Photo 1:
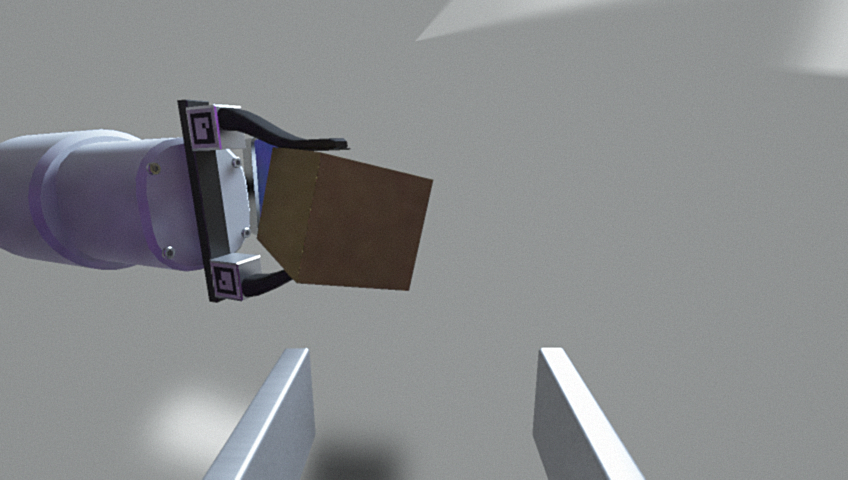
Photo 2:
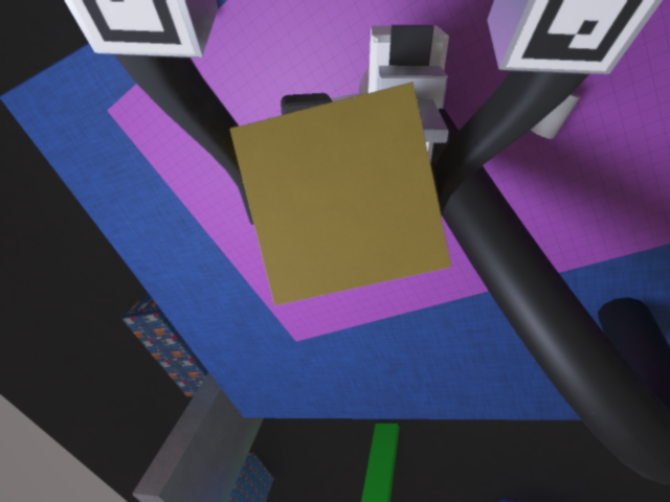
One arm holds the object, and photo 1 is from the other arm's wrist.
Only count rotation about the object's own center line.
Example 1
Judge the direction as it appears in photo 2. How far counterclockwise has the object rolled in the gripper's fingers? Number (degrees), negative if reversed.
16
